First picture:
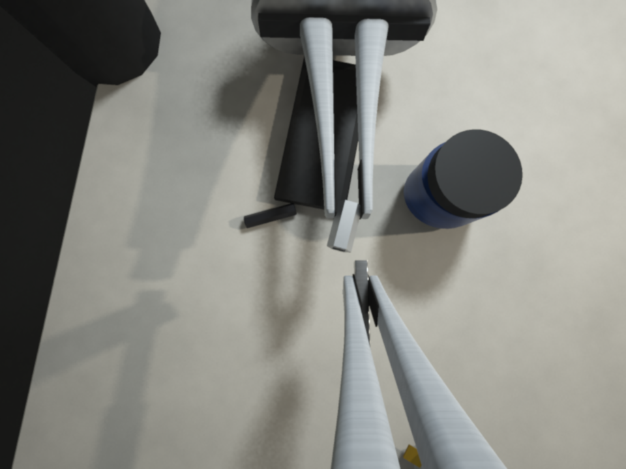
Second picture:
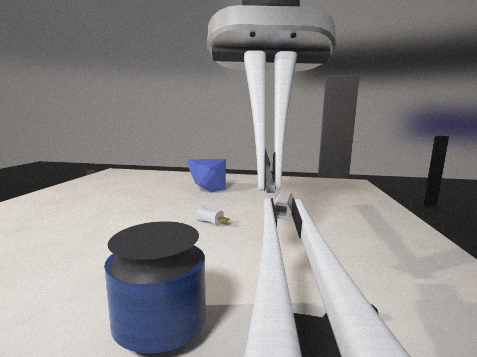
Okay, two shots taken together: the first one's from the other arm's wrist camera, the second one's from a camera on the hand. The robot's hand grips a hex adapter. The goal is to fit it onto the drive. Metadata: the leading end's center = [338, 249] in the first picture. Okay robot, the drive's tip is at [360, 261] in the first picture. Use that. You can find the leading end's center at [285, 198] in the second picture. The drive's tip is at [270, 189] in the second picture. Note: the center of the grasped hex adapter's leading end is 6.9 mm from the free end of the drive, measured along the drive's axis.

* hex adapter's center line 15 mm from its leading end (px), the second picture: [283, 205]
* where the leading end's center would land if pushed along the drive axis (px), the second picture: [284, 195]
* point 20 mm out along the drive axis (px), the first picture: [359, 223]
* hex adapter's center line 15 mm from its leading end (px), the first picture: [345, 222]
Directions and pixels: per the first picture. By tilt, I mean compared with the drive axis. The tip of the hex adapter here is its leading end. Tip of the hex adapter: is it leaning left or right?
Left.
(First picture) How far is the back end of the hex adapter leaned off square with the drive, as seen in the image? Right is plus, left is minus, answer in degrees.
15°
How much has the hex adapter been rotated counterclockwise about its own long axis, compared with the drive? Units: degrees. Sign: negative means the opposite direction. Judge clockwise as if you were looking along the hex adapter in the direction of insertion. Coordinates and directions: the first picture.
+1
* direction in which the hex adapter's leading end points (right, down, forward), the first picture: [-0.26, 0.95, -0.18]
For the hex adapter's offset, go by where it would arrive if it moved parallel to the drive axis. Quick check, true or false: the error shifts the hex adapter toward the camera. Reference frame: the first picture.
False
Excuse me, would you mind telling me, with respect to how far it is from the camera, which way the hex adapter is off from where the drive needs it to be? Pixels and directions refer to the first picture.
Too far from the camera
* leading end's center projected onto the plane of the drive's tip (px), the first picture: [338, 262]
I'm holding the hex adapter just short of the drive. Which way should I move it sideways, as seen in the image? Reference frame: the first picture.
Right.
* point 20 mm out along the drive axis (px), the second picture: [273, 199]
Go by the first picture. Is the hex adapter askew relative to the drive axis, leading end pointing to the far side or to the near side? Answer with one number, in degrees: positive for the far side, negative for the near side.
+1
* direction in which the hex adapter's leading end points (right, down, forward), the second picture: [0.27, -0.24, 0.93]
